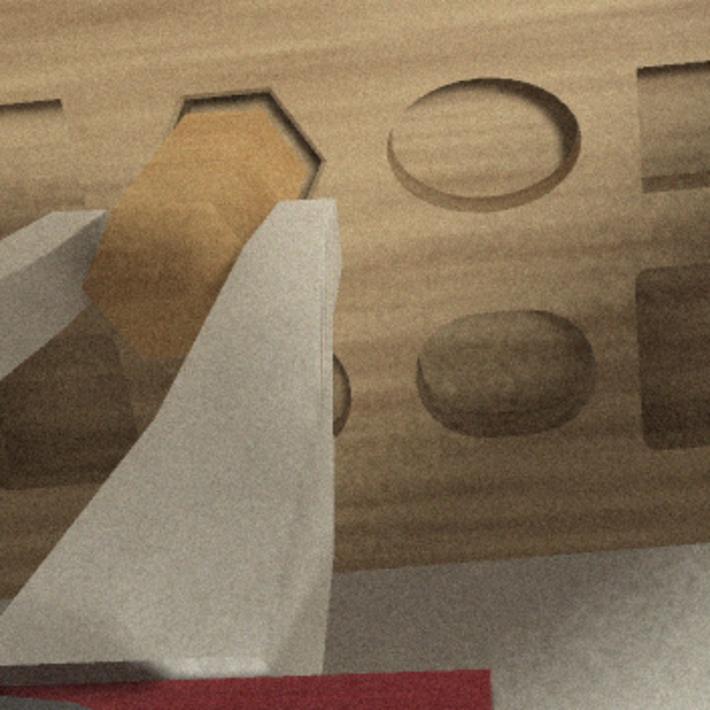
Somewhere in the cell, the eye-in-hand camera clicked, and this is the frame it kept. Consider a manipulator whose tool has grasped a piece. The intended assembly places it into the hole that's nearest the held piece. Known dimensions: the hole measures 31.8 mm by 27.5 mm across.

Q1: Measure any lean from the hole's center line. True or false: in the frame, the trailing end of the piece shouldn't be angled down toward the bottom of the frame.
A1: True
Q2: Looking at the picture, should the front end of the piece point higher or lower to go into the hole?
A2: lower
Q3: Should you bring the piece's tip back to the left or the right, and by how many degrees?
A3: The right, 2°
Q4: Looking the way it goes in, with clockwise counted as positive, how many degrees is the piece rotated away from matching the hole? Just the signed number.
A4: +2
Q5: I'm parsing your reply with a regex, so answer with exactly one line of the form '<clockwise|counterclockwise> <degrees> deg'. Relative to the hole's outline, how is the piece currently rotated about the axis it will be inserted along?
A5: clockwise 2 deg
